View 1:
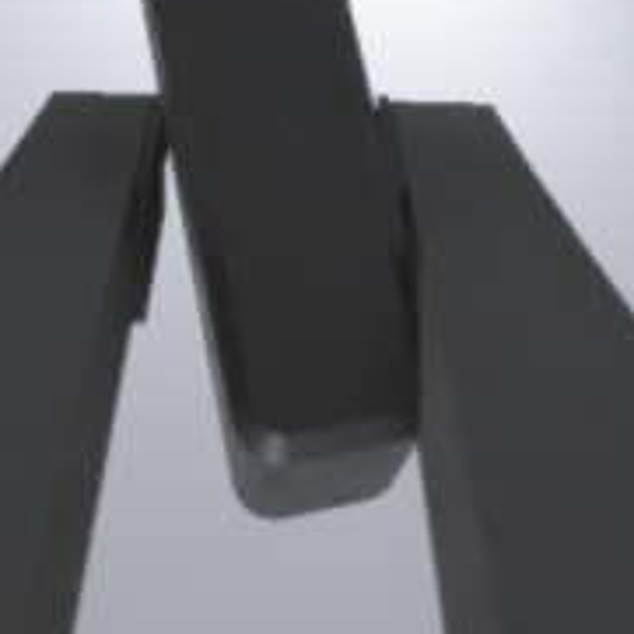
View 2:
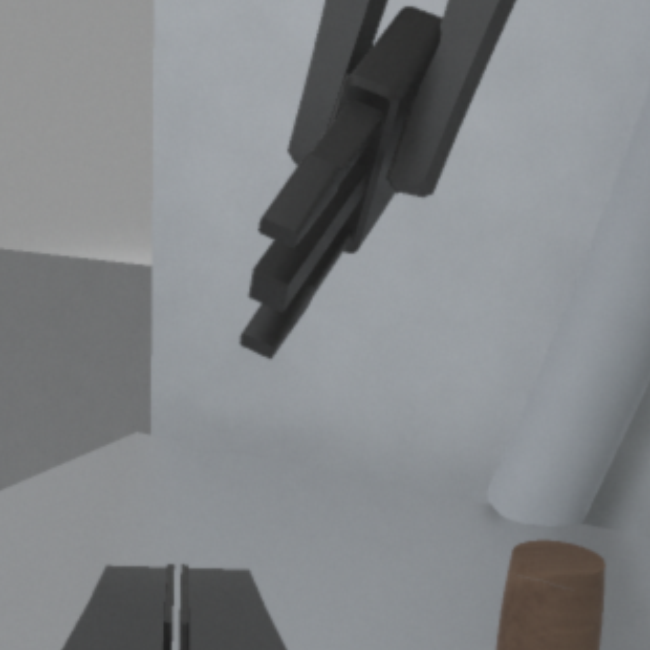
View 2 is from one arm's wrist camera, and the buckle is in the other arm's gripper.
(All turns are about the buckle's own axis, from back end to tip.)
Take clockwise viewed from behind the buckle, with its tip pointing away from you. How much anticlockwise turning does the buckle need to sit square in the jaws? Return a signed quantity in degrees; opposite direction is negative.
-13.2
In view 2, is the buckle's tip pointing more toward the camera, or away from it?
Toward
